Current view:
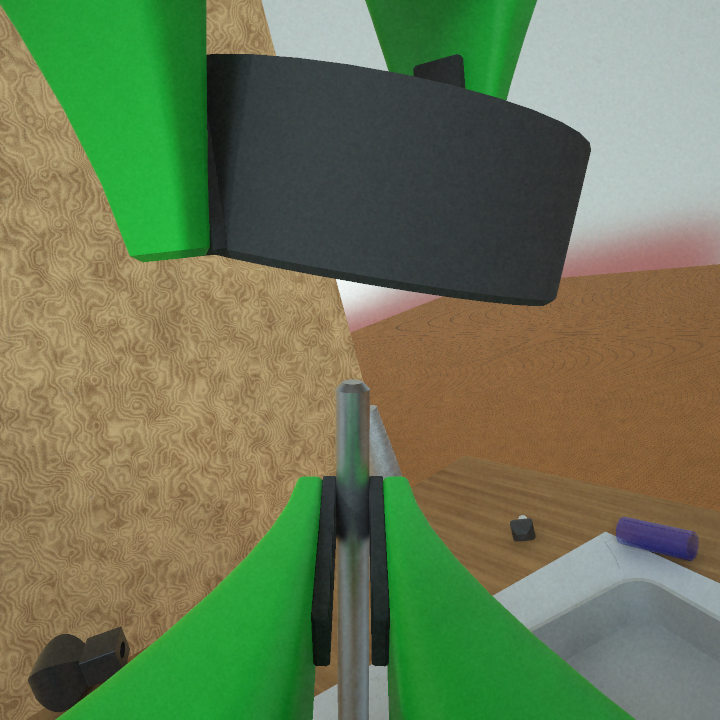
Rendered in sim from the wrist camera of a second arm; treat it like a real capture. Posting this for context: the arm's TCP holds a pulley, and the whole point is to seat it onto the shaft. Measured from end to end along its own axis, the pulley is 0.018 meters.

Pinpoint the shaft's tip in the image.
(352, 381)
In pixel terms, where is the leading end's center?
(352, 266)
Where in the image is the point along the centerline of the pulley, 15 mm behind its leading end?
(373, 146)
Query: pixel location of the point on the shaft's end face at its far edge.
(352, 379)
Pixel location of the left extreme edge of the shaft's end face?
(342, 381)
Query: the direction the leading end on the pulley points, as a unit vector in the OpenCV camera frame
[-0.17, 0.97, 0.20]
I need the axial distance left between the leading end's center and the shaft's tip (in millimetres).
15.3 mm
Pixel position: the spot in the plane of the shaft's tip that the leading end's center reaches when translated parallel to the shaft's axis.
(352, 381)
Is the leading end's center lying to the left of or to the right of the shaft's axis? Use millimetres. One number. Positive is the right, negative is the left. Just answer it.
0.0
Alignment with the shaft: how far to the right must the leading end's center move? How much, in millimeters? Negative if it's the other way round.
0.0
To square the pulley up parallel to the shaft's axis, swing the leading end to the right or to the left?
right
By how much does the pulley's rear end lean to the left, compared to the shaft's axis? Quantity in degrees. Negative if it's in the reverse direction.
-10
